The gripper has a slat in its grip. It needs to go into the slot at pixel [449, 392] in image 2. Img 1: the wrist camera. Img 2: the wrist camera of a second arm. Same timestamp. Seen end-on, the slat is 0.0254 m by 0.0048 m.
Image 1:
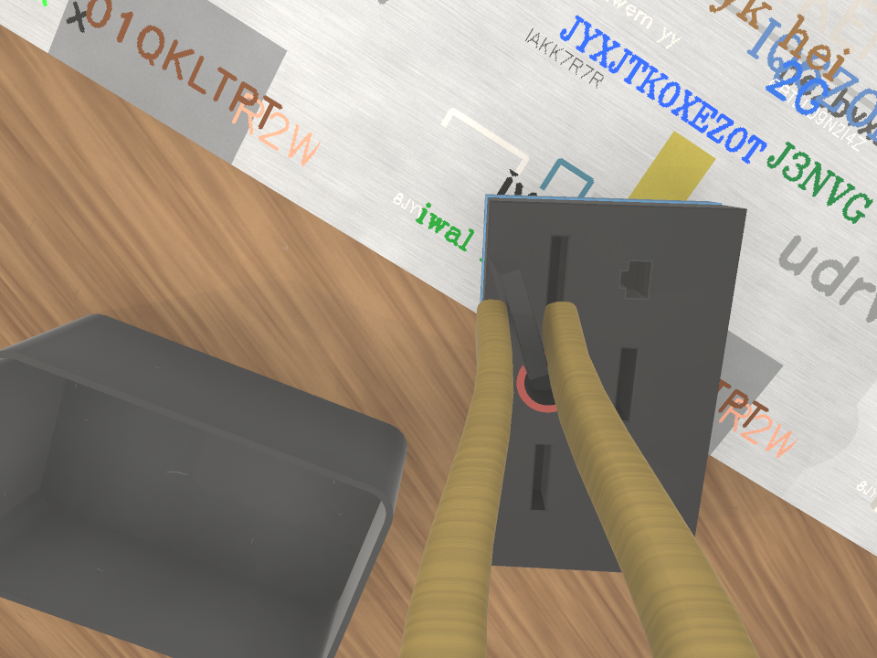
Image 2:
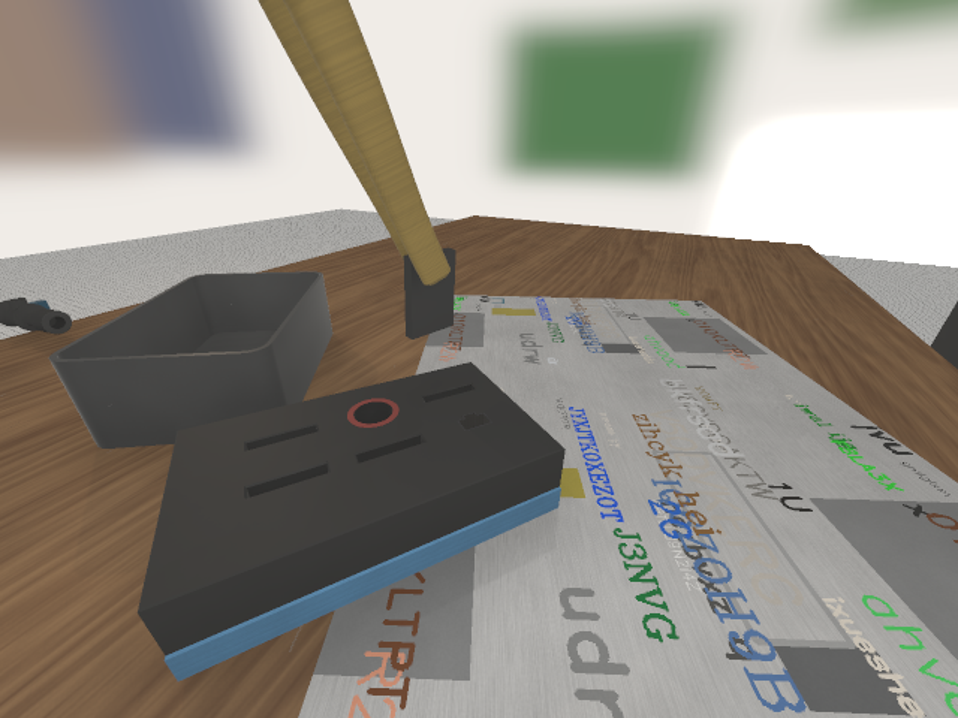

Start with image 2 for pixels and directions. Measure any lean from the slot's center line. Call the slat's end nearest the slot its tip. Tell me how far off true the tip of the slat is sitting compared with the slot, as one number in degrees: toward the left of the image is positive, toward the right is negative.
3°
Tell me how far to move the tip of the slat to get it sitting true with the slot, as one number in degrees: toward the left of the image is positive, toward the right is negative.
-3°
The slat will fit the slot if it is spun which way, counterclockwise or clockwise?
clockwise
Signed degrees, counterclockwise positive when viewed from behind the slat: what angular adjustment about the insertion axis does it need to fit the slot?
-19
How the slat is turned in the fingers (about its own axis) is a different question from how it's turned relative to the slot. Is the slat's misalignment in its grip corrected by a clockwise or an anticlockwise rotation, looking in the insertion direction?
Clockwise
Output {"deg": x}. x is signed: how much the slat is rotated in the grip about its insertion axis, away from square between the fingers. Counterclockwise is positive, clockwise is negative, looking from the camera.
{"deg": 19}
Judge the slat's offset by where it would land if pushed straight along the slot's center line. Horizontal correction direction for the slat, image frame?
right
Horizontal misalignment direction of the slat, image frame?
left
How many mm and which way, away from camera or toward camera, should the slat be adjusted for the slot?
15.6 mm toward the camera.
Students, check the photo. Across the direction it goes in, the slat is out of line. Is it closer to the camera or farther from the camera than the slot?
Farther
